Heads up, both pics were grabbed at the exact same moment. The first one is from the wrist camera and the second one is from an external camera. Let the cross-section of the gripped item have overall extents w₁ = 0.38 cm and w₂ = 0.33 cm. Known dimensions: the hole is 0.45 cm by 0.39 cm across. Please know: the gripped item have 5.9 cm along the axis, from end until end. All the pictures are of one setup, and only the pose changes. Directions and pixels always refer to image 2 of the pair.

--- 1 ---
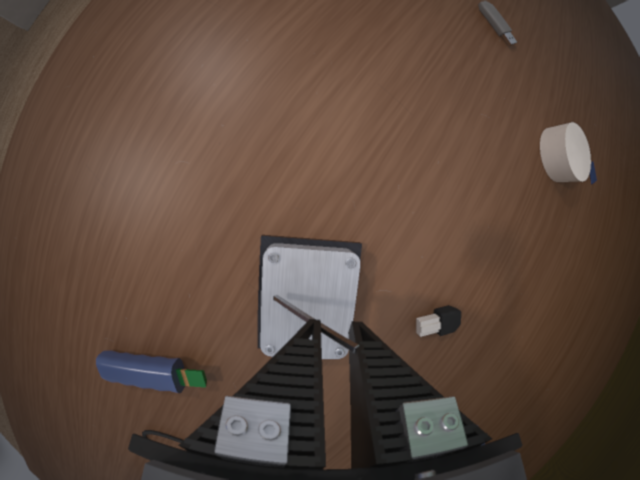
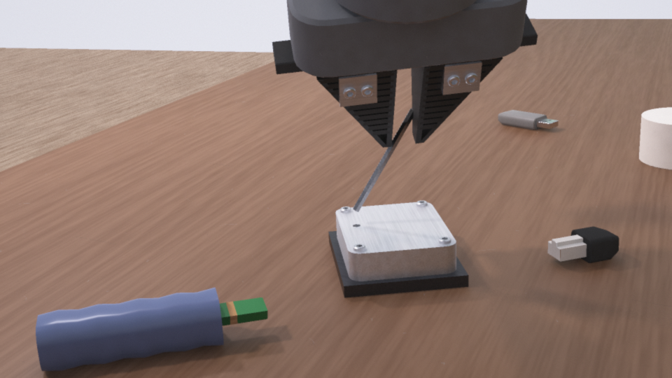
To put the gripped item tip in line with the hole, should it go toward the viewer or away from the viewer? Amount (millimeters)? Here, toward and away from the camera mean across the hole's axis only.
3.0 mm toward
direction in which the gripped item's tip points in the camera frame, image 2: [-0.48, 0.85, 0.21]
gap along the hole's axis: 7.2 mm

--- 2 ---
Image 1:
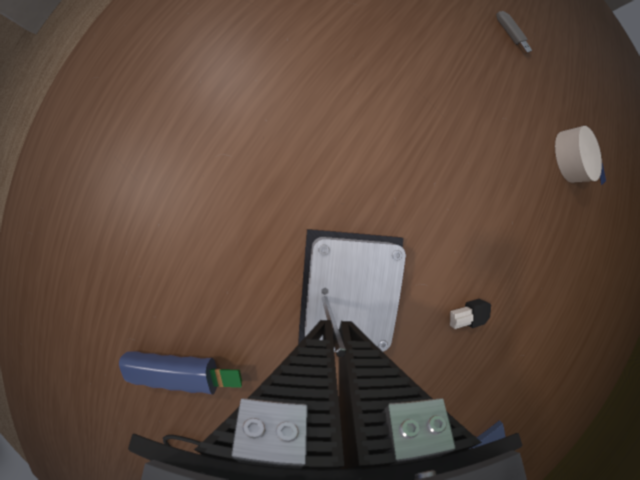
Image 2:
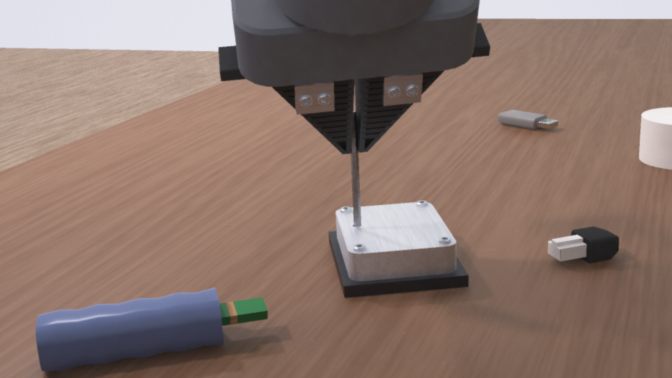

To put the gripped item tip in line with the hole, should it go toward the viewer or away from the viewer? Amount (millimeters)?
4.0 mm away
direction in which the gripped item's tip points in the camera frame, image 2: [0.05, 0.95, 0.31]
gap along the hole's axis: 1.2 mm

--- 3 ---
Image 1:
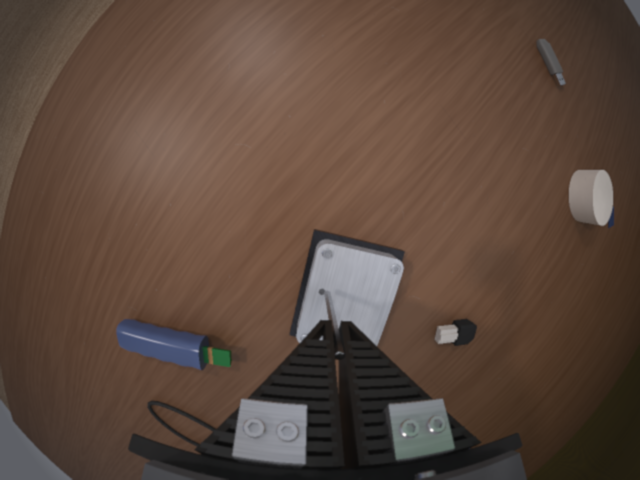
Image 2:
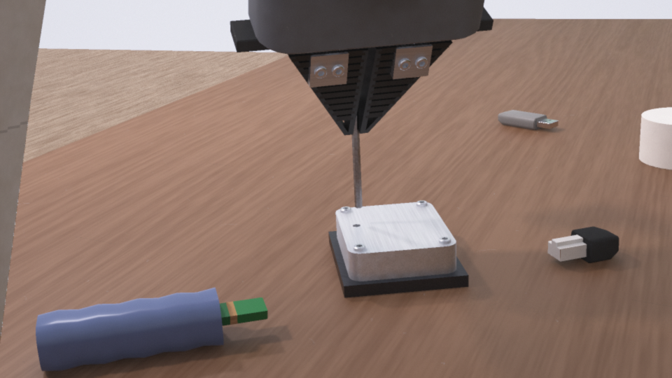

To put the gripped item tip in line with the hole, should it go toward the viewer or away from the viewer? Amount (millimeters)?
3.0 mm toward
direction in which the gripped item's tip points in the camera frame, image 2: [0.05, 0.95, 0.31]
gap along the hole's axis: 8.6 mm

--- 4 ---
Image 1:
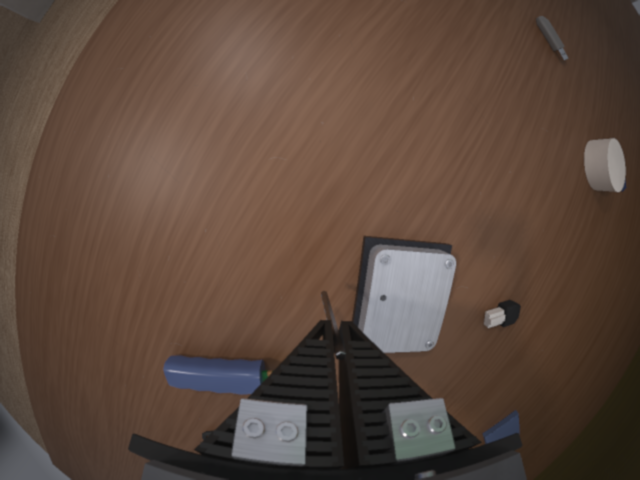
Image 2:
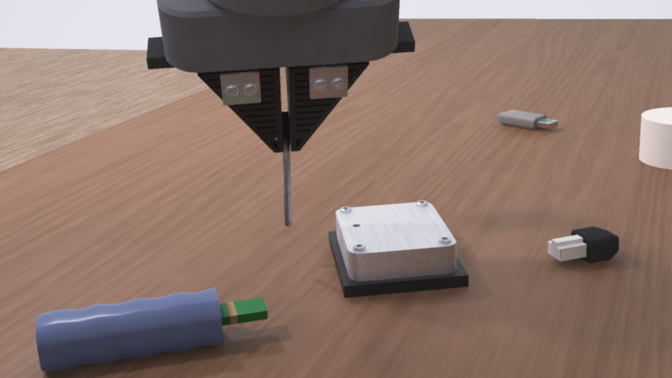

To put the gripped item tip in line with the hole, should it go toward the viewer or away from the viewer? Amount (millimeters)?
0.7 mm away
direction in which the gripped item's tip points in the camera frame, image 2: [0.01, 0.96, 0.30]
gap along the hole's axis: 2.5 mm

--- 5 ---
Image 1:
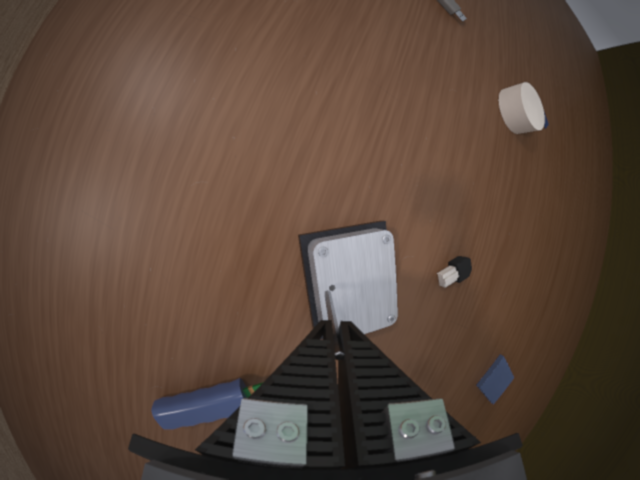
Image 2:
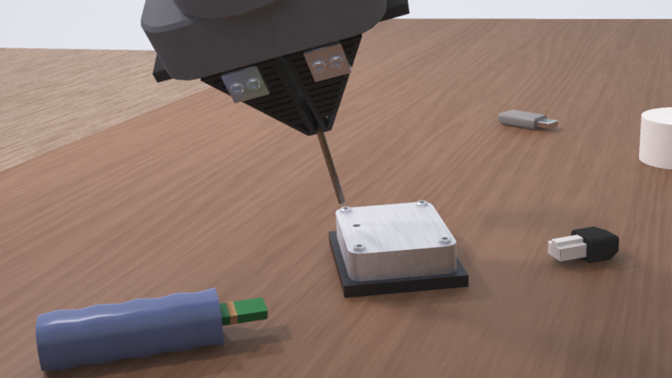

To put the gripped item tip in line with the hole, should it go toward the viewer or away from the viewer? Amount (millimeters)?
1.6 mm toward
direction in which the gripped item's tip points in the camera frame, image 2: [0.28, 0.90, 0.33]
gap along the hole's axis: 11.9 mm

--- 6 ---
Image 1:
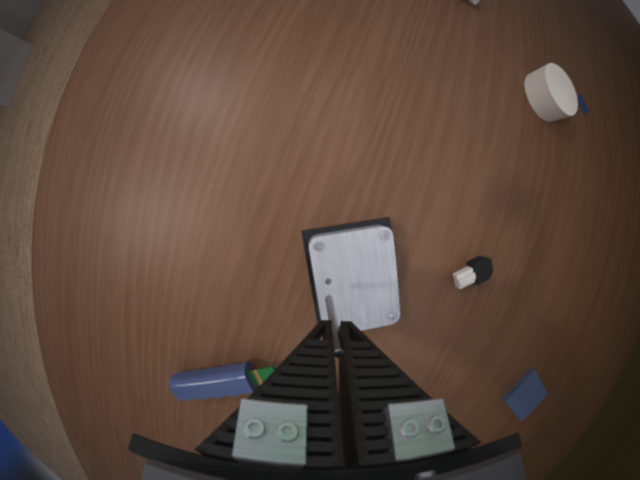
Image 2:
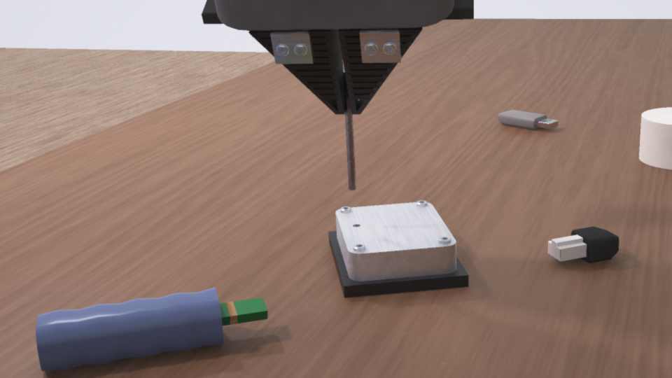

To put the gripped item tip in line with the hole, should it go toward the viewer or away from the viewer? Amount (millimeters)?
3.1 mm away
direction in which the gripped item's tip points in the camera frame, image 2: [0.05, 0.96, 0.29]
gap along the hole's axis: 20.2 mm
